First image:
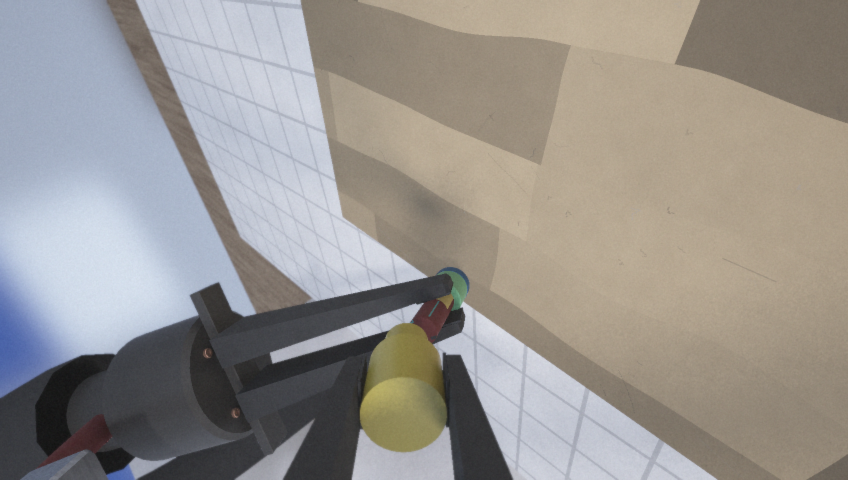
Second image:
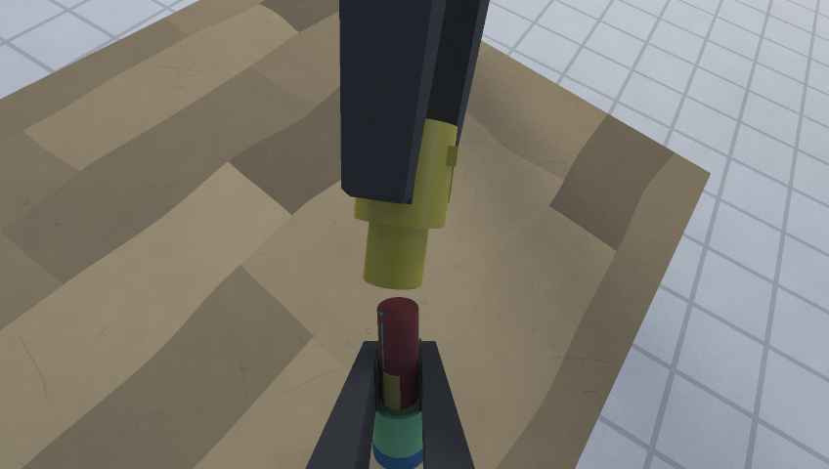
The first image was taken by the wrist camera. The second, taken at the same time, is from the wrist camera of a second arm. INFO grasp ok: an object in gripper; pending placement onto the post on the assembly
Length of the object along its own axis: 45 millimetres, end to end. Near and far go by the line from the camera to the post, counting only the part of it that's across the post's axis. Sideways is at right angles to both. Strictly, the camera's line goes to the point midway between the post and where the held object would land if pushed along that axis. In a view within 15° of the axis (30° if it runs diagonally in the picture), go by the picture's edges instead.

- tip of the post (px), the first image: [422, 331]
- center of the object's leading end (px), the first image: [406, 342]
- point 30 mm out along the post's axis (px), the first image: [399, 367]
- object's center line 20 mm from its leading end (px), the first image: [405, 369]
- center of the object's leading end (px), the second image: [392, 281]
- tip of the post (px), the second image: [397, 308]
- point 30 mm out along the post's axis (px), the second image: [396, 217]
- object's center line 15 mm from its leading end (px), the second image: [398, 230]
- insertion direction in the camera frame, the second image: [0.00, 0.92, 0.40]
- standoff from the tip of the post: 11.3 mm
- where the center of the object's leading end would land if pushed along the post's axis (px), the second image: [393, 313]
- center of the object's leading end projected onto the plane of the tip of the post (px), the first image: [414, 330]
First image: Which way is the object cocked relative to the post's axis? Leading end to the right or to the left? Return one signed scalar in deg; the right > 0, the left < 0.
-15
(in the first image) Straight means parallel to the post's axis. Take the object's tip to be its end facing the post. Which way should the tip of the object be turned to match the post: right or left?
Right
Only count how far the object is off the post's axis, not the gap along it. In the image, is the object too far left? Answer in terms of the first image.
Yes
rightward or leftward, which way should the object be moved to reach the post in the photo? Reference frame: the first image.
rightward
